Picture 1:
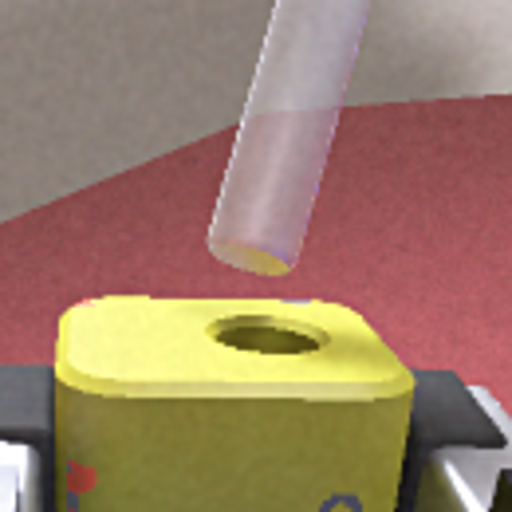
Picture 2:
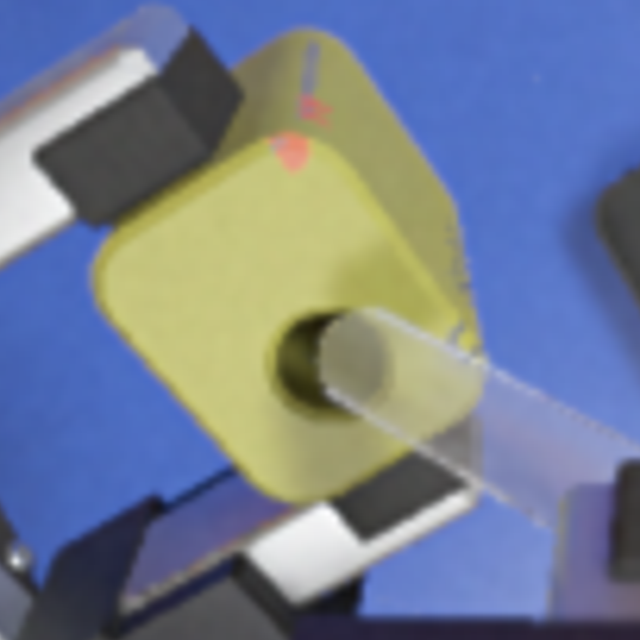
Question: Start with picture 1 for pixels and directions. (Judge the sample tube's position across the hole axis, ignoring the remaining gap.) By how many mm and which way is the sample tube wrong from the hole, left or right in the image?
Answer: 3 mm left
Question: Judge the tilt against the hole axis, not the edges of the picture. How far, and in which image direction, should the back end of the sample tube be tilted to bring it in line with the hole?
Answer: 11° to the left
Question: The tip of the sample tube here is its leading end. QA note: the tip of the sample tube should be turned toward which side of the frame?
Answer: Right
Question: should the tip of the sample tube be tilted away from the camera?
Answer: yes
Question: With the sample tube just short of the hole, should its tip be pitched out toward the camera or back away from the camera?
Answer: Back away from the camera
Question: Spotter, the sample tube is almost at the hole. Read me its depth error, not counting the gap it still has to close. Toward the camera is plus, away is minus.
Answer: -4 mm
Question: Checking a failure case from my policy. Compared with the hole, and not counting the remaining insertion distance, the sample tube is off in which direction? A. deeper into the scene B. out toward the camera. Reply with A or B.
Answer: A
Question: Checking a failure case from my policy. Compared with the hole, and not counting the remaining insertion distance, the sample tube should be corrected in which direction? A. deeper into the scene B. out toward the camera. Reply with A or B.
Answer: B
